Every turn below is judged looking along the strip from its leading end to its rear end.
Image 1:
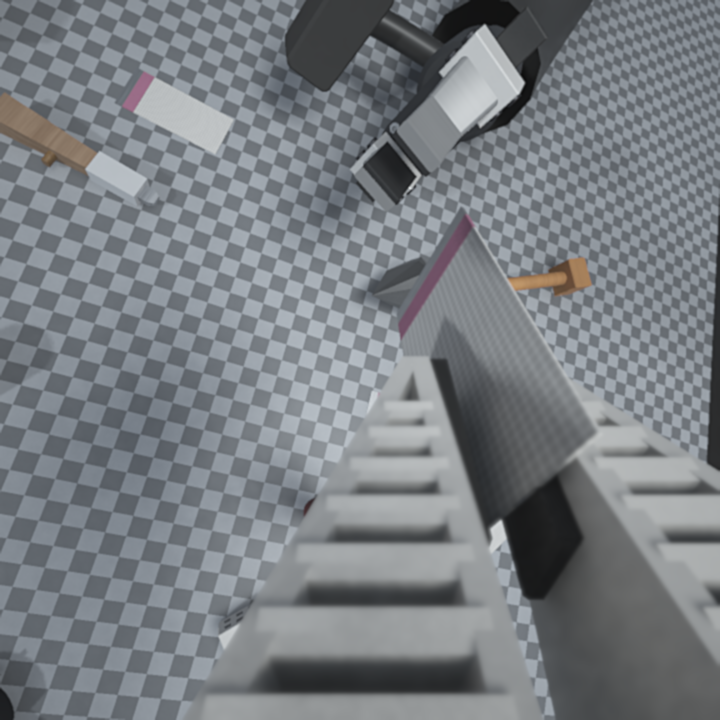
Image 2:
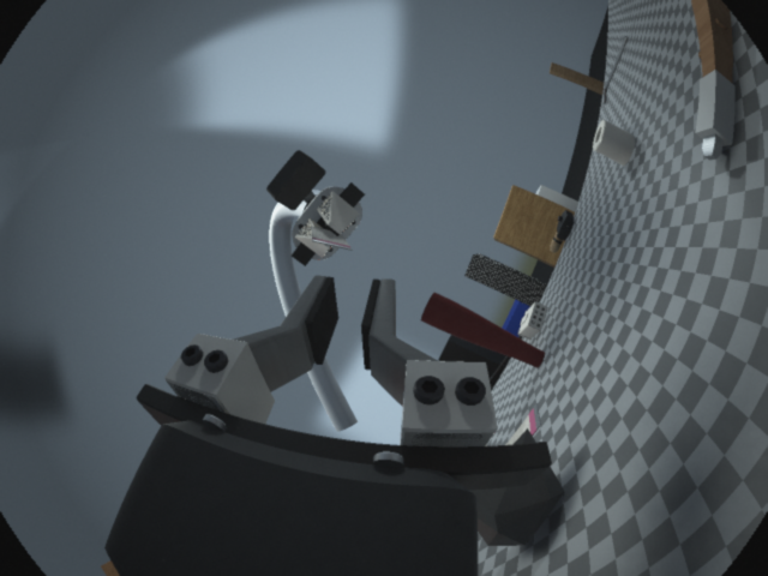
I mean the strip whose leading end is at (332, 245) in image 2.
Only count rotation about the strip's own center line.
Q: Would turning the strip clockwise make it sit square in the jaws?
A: yes
